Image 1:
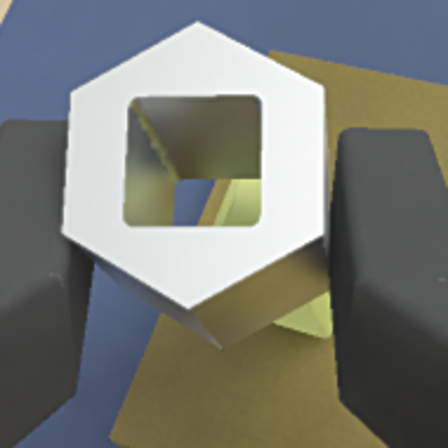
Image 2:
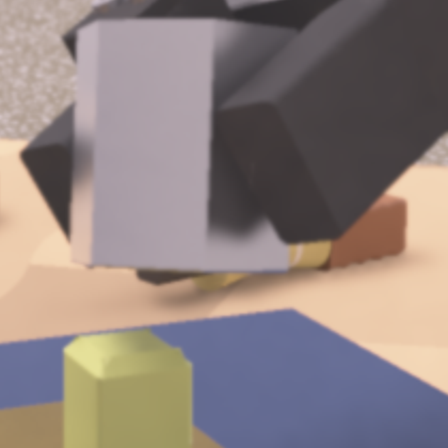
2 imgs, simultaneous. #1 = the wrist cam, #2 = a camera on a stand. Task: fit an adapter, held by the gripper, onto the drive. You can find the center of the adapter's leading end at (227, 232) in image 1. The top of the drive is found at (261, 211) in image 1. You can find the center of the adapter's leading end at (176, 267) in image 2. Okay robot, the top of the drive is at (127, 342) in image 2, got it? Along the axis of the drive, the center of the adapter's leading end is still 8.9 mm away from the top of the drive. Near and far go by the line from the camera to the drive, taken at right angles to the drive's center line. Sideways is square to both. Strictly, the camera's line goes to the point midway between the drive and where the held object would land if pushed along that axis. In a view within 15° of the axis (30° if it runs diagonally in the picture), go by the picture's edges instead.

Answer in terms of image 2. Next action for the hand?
Tilt the adapter's top 13° towards the camera, pivoting on its bottom. Twist it 19° clockwise, as seen from its top. Shift the adapter 6 mm left and 3 mm towards the camera. Then slide it straight on.

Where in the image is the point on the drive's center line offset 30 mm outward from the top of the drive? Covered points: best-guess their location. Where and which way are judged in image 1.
(198, 96)

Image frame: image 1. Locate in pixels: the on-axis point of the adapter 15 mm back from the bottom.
(211, 199)

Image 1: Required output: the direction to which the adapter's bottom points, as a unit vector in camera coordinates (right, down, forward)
[0.14, 0.25, 0.96]

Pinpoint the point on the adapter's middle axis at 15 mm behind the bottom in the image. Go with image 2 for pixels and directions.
(180, 146)

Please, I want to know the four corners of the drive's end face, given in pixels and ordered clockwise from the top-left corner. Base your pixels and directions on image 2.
(72, 335), (148, 326), (183, 349), (104, 359)

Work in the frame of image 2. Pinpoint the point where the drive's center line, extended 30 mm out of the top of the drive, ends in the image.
(127, 104)

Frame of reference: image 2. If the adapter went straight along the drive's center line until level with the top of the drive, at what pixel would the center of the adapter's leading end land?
(175, 335)

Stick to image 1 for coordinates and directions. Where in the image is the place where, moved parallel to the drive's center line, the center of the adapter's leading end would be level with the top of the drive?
(244, 259)

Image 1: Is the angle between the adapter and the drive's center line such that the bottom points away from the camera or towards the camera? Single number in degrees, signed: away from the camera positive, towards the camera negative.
+13

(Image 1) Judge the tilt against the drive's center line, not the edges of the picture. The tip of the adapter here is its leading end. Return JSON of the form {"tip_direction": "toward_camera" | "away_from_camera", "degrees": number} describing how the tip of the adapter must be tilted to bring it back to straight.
{"tip_direction": "toward_camera", "degrees": 13}
